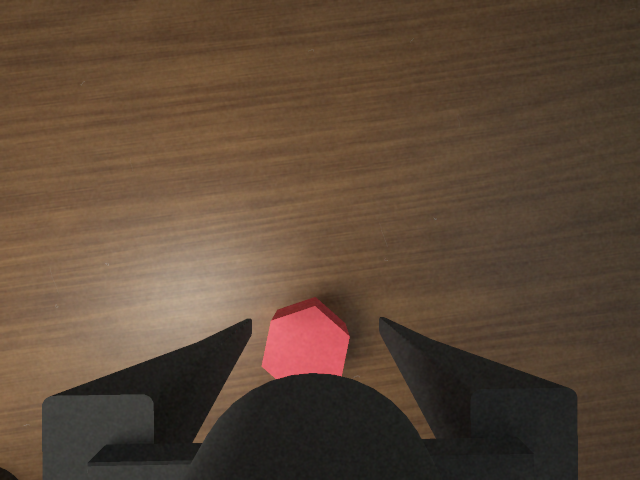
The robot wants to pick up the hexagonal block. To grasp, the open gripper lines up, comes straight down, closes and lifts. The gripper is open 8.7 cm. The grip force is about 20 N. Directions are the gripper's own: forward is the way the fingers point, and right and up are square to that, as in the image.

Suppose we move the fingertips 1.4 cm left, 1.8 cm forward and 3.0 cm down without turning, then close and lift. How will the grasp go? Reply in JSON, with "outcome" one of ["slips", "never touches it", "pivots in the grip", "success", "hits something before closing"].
{"outcome": "never touches it"}

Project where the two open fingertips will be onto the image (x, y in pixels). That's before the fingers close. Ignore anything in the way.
[240, 357] and [354, 356]

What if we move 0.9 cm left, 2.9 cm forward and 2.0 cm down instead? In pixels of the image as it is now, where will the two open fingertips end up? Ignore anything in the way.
[251, 337] and [359, 336]

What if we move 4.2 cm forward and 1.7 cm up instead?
[265, 288] and [366, 287]
